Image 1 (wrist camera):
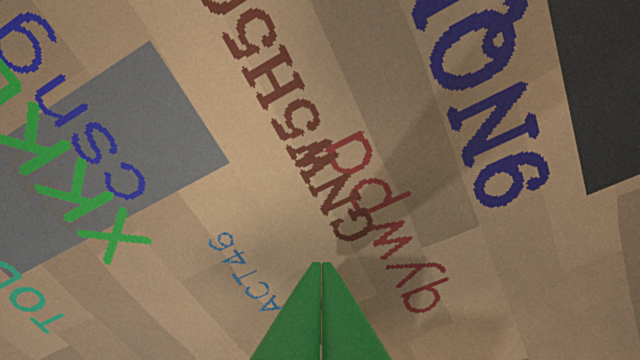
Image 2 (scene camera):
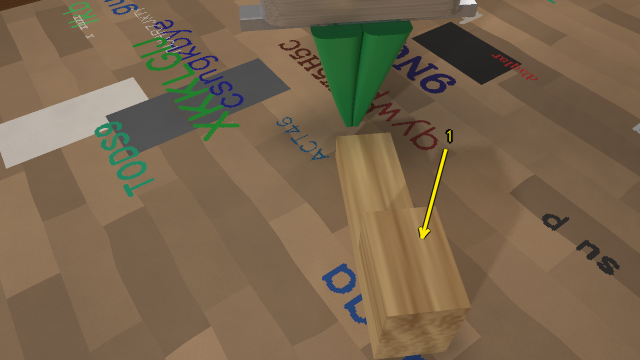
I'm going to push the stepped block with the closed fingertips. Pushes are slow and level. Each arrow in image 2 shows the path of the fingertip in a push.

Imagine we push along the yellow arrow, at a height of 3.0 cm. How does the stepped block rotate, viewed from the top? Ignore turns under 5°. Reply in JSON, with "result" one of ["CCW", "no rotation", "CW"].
{"result": "CW"}
